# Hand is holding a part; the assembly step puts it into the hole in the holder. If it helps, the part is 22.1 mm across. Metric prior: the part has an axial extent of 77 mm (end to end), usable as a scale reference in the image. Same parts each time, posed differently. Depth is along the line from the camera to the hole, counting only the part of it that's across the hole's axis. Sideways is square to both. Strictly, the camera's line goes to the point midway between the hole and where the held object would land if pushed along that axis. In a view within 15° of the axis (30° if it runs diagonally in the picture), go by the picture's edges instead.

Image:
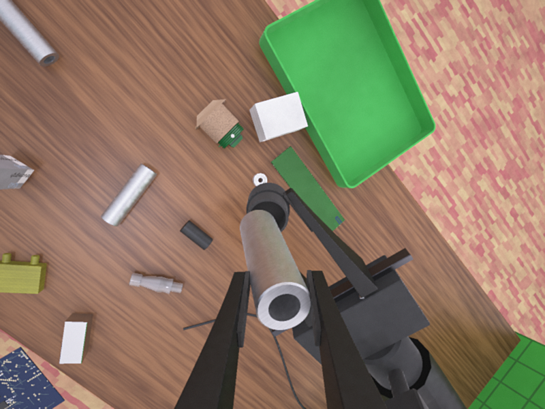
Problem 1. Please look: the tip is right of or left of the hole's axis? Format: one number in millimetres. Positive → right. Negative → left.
-6

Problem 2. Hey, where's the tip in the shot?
(258, 226)

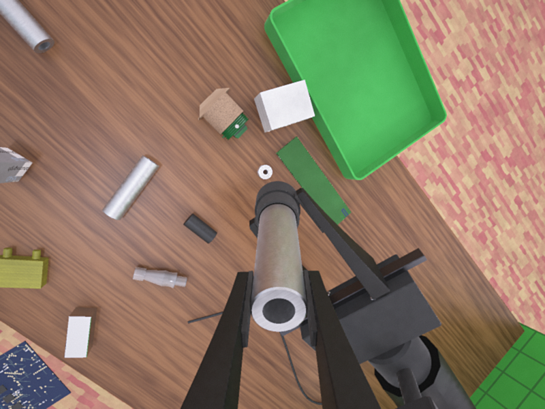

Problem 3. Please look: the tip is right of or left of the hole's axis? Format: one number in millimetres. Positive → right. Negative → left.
0

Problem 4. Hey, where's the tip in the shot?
(277, 220)

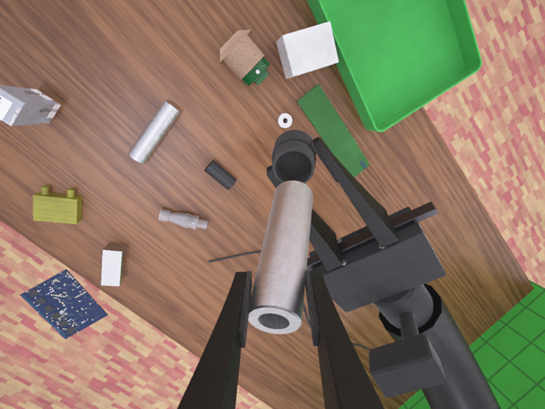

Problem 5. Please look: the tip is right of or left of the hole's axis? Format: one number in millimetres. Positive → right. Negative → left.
1

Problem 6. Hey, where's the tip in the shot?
(293, 195)

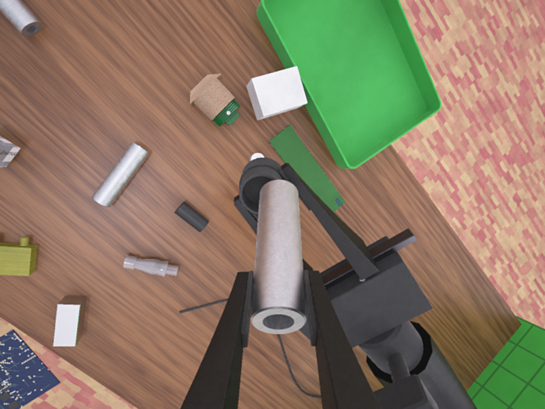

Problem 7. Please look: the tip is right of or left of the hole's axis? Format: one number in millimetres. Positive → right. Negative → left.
10

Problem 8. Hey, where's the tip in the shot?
(279, 194)

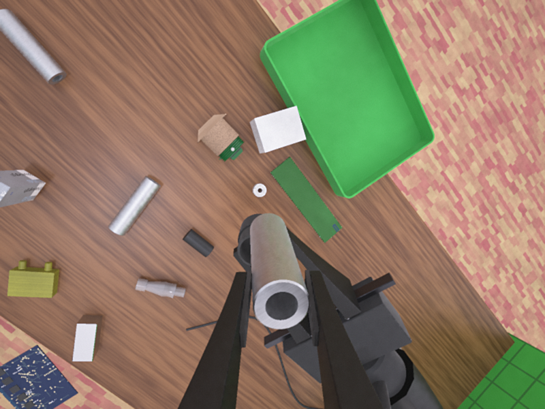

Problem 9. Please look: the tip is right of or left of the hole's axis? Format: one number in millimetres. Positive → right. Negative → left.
6

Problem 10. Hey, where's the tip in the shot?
(268, 230)

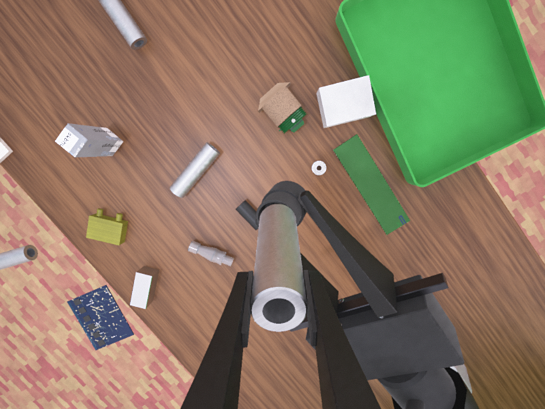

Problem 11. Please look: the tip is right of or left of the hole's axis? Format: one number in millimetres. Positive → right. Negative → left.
1

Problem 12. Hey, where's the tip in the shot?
(277, 220)

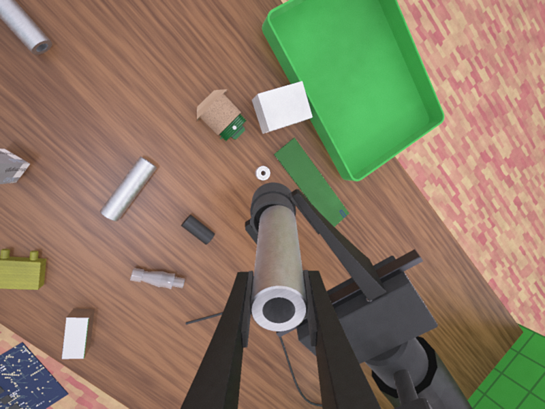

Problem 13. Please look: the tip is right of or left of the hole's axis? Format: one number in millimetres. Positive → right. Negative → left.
3

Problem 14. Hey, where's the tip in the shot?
(277, 222)

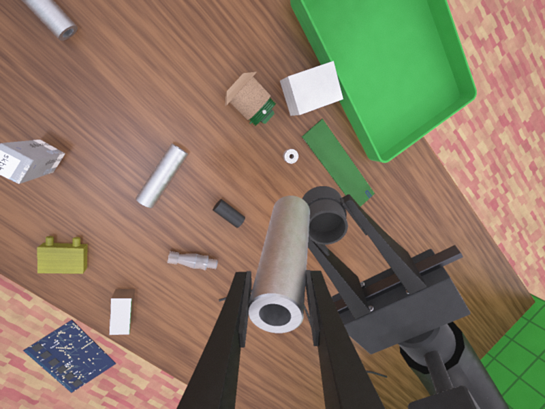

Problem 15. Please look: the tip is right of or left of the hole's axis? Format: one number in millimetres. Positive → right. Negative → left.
-20

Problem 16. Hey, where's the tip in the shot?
(291, 211)
